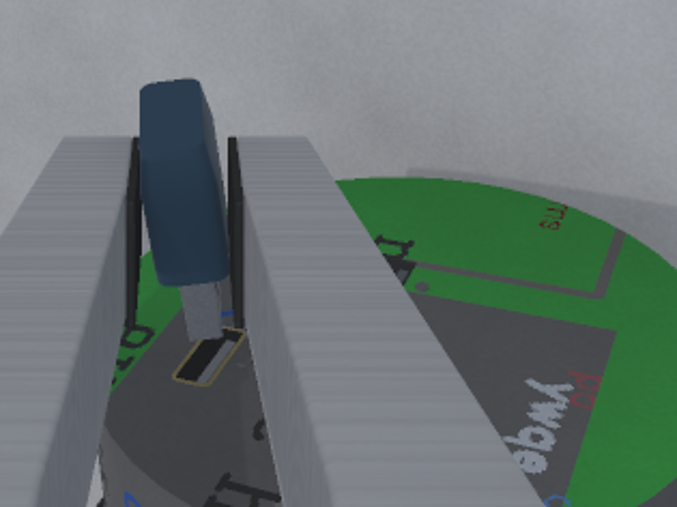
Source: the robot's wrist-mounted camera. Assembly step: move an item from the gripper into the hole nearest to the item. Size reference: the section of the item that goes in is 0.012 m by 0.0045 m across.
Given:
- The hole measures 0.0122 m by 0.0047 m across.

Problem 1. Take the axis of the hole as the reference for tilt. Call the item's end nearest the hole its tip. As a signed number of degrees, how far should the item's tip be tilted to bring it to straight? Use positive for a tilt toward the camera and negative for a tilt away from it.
+10°
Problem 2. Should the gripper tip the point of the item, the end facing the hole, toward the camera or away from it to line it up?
Toward the camera
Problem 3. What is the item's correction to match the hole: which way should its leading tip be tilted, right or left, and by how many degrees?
Left, 3 degrees
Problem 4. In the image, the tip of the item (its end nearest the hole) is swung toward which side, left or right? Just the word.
right
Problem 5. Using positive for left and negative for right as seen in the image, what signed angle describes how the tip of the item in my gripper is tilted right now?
-3°
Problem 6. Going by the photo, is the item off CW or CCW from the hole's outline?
It's off 27° CCW.
